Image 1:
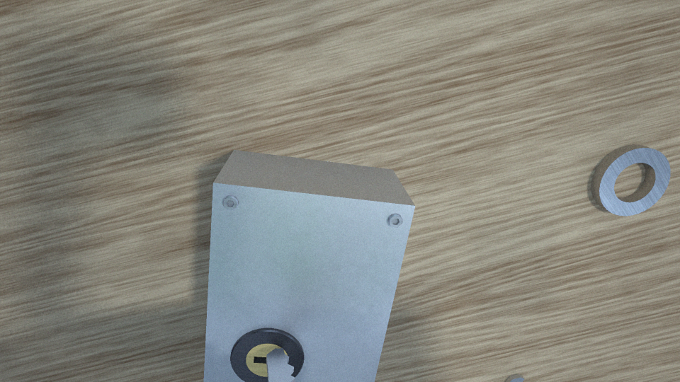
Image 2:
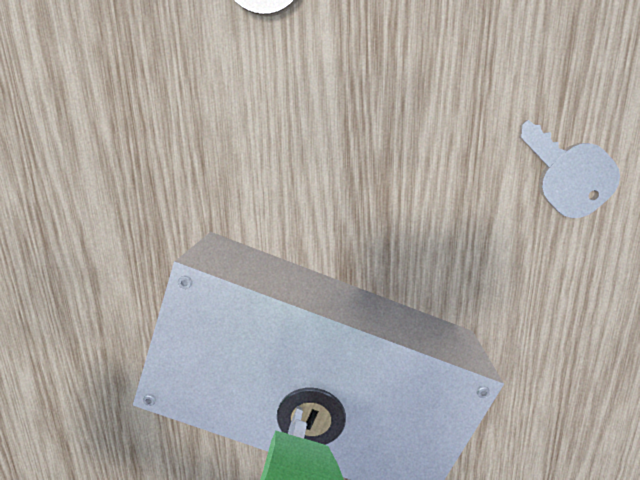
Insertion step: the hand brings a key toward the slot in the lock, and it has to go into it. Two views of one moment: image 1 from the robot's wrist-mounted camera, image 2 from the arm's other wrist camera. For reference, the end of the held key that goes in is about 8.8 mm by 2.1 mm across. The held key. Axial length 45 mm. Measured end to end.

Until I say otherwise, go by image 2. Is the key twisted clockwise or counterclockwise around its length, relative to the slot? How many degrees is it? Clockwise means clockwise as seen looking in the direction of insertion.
0°
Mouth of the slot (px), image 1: (267, 360)
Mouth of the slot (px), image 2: (311, 419)
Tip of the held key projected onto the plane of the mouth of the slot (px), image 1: (279, 347)
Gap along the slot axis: 2 mm
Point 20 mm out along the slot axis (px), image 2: (305, 464)
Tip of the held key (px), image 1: (278, 350)
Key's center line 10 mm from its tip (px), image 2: (294, 426)
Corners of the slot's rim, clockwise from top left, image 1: (254, 356), (281, 358), (280, 364), (253, 362)
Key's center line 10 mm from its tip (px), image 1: (281, 371)
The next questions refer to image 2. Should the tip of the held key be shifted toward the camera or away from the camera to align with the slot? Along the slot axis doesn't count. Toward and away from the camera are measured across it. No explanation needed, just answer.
Away
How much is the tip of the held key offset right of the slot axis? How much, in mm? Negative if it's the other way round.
-5
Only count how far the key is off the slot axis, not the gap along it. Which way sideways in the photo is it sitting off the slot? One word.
left
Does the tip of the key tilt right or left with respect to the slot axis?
Right
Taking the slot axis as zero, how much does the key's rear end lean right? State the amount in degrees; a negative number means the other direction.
-3
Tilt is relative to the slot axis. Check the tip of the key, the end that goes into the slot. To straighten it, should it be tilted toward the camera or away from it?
Toward the camera
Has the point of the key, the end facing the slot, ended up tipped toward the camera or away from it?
Away from it
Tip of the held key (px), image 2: (298, 409)
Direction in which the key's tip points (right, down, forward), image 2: [0.06, -0.13, 0.99]
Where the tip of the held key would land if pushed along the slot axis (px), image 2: (299, 407)
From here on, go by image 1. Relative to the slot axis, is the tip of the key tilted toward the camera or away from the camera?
Away
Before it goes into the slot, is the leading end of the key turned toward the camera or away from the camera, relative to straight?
away
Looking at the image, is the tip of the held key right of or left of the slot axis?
Right
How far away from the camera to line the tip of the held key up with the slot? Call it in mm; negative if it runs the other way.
6
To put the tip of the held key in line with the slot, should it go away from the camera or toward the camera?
Away
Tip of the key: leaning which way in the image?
Left
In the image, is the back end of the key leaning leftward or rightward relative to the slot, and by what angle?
Rightward, 8°
